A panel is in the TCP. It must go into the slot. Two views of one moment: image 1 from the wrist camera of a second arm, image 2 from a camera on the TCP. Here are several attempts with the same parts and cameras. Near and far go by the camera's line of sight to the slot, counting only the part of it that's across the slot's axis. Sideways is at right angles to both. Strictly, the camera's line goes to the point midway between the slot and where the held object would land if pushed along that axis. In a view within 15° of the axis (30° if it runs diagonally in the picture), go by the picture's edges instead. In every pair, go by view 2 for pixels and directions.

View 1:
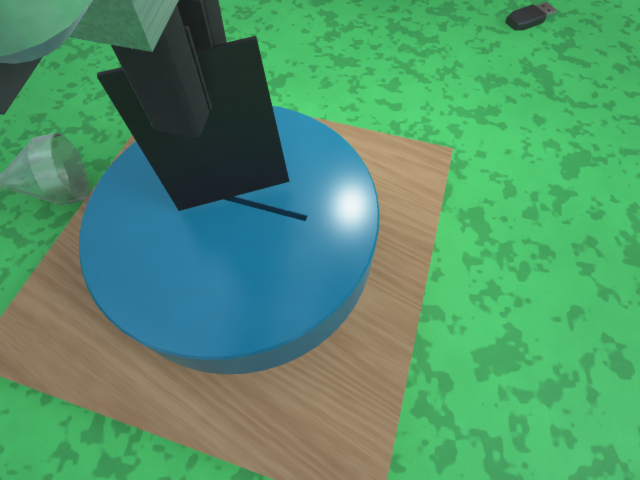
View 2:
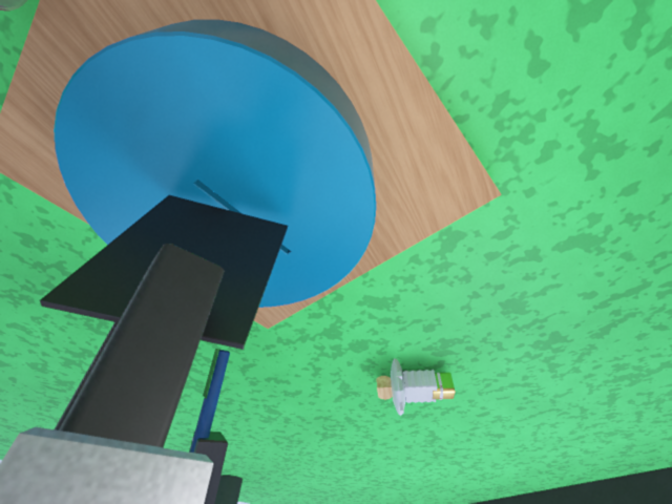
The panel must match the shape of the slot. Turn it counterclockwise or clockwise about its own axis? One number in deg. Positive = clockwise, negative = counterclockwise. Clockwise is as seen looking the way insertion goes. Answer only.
33

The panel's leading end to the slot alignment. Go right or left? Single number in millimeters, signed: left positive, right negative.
-7

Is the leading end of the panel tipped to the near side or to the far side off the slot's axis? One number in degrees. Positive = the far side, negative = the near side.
7
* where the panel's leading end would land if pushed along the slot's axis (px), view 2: [231, 208]
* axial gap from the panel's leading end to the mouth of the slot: 3 mm

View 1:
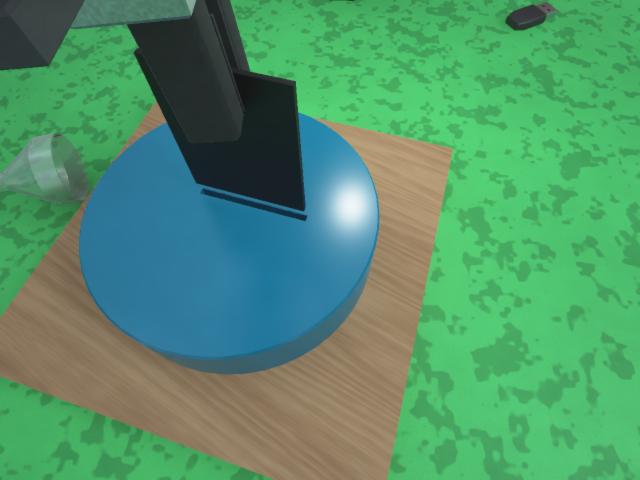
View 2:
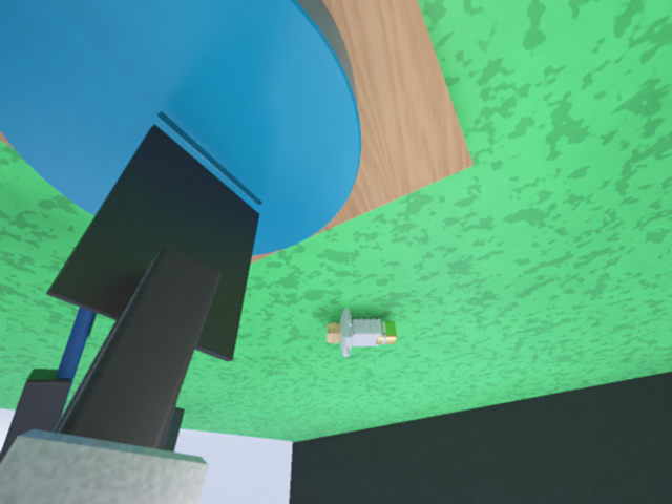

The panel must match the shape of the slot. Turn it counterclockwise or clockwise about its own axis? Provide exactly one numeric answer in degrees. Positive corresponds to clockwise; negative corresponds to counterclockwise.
0

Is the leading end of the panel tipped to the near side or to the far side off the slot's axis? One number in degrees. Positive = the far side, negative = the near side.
0
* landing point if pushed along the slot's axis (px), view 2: [216, 165]
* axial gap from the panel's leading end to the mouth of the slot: 6 mm

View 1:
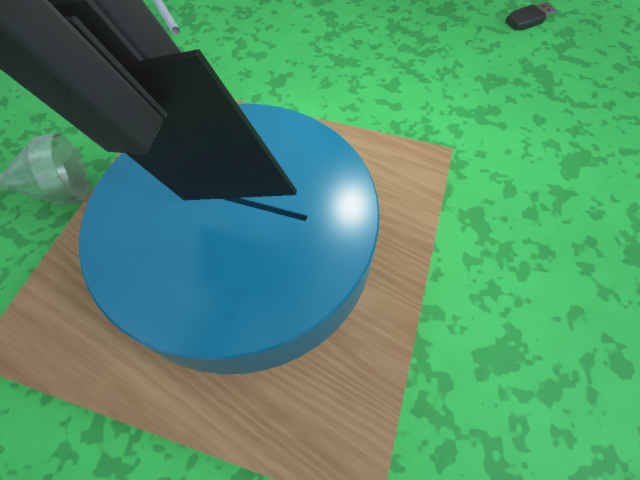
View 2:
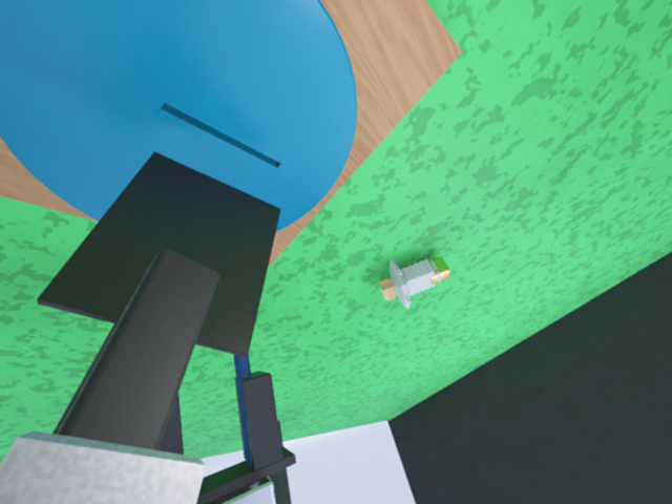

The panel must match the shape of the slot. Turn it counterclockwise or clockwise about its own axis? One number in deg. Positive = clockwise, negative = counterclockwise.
9

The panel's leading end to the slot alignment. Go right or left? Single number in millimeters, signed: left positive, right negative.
-4

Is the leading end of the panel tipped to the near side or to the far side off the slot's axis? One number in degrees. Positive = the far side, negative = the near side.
0
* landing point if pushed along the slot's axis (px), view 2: [219, 156]
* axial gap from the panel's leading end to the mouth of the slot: 17 mm

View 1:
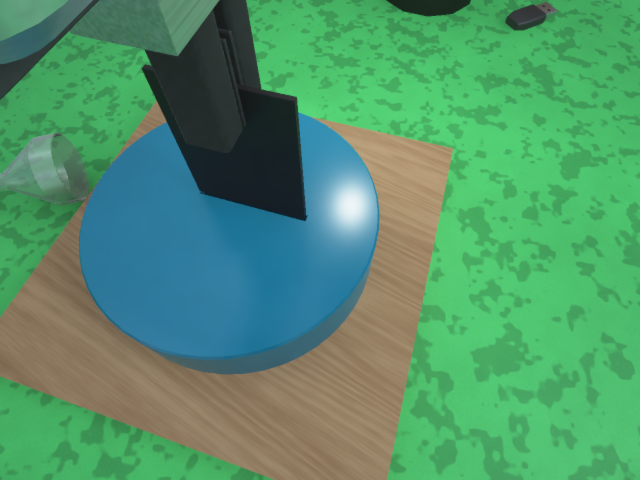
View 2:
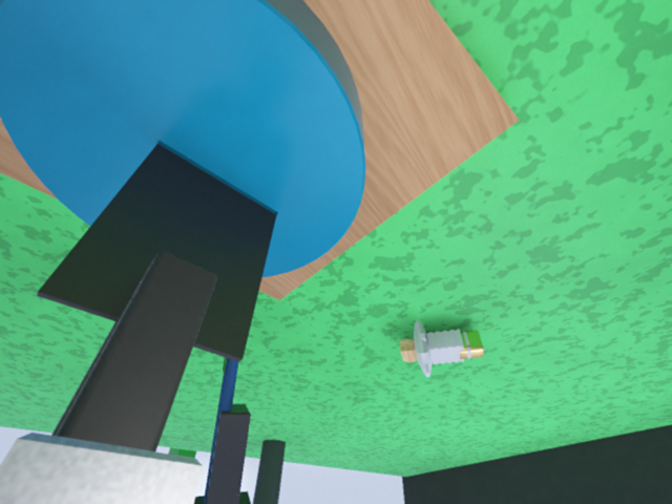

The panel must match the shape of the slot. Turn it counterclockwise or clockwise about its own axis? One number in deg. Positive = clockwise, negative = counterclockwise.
0

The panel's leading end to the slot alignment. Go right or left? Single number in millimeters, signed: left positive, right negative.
0

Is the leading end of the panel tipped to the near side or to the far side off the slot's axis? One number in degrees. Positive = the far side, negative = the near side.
0
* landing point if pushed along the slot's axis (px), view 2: [222, 182]
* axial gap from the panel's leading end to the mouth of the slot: 1 mm

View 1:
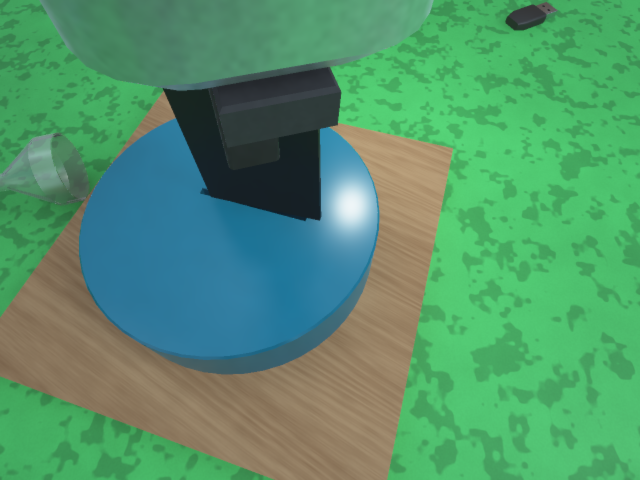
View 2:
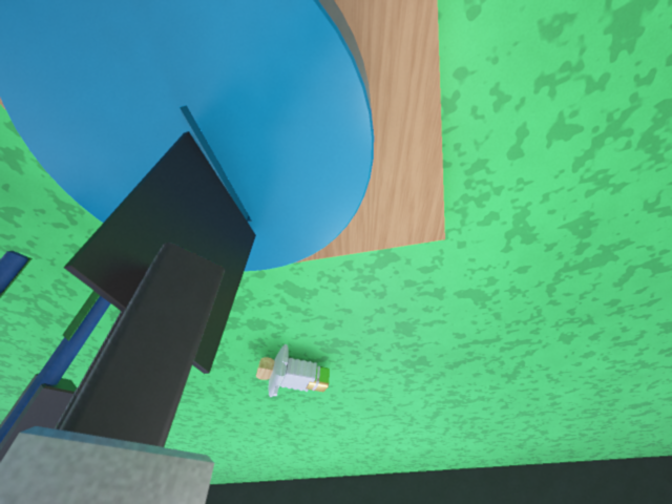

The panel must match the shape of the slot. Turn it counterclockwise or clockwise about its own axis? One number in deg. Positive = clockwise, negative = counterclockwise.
3

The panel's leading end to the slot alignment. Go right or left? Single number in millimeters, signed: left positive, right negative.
4

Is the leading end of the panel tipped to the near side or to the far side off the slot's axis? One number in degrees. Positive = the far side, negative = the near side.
0
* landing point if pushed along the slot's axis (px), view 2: [226, 187]
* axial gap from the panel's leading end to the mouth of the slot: 2 mm
